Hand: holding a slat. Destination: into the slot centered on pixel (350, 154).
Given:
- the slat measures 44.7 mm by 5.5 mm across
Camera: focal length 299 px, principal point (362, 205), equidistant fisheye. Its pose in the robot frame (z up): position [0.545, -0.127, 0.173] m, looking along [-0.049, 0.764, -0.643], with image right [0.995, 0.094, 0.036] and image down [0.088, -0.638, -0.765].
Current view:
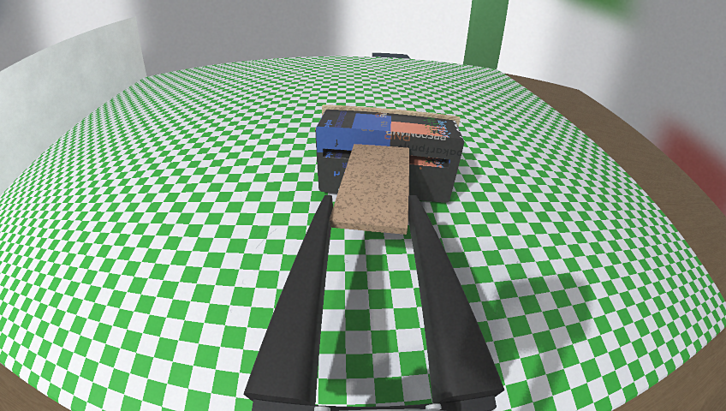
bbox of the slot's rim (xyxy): [322, 148, 379, 161]
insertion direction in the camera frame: [0.09, -0.64, 0.76]
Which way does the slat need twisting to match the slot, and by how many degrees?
Clockwise, 2°
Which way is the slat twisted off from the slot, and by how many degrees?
Counterclockwise, 2°
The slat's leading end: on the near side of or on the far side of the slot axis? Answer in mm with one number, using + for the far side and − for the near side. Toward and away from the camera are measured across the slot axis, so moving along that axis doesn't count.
-11
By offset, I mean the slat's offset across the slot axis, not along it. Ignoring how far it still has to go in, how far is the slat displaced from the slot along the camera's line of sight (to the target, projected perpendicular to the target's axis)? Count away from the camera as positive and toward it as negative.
-11 mm
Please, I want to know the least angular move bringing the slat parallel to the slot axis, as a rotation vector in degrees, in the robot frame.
[-1, 0, 2]
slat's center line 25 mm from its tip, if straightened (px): (379, 164)
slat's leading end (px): (381, 148)
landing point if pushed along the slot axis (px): (381, 148)
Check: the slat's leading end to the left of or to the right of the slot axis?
right
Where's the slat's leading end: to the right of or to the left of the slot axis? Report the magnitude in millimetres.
right, 24 mm
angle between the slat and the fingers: 8°
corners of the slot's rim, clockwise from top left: (322, 148), (379, 152), (378, 161), (323, 156)
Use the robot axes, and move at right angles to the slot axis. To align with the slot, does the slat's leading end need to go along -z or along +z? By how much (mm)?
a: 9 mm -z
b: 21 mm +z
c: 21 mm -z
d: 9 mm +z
a
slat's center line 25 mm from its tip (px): (378, 165)
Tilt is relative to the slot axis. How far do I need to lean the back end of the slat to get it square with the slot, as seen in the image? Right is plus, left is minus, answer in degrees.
2°
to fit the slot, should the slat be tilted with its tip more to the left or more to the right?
left
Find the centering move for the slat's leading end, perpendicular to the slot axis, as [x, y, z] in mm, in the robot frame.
[-24.9, 0.0, -8.7]
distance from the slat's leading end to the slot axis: 26 mm
